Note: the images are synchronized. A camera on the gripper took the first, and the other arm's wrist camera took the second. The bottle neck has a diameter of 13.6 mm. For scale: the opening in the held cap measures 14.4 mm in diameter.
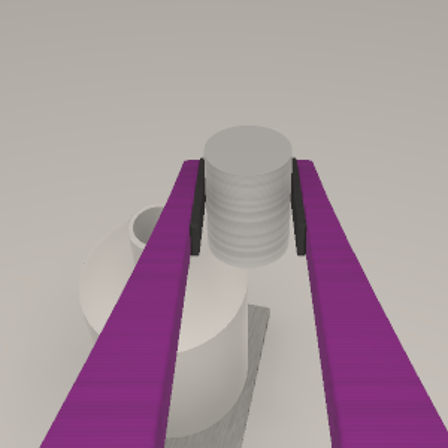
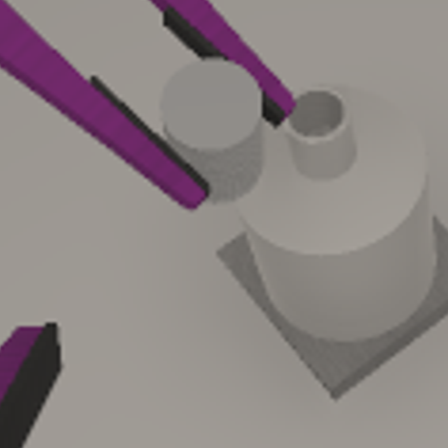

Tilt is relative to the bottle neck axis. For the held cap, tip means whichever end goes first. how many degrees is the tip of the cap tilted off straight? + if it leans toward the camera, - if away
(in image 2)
-9°

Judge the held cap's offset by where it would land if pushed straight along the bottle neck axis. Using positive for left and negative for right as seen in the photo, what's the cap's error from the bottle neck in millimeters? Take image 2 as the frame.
+21 mm

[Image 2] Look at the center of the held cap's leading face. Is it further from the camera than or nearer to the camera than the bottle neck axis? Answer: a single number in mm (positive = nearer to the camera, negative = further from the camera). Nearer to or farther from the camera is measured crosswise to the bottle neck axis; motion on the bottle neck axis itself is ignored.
6

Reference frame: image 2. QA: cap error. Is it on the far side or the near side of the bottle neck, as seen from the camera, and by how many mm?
Near side, 6 mm

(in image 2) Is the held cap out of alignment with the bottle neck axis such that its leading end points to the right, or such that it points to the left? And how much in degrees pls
Left, 6 degrees

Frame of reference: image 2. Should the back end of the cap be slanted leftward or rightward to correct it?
It should be slanted leftward.
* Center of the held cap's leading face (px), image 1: (248, 240)
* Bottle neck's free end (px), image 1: (157, 225)
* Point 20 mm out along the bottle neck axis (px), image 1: (149, 166)
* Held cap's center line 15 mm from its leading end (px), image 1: (248, 185)
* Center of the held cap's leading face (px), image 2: (217, 161)
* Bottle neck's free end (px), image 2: (315, 113)
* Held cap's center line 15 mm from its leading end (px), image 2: (213, 127)
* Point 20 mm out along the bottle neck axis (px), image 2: (302, 53)
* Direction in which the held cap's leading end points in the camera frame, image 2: [-0.09, 0.38, 0.92]
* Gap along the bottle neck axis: 3 mm
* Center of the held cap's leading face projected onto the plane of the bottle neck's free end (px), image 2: (219, 169)
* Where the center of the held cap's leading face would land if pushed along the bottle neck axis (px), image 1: (248, 248)

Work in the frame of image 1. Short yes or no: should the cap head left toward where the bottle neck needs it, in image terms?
Yes

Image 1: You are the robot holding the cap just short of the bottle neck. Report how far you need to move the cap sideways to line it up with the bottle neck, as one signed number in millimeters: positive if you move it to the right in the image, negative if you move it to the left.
-20 mm
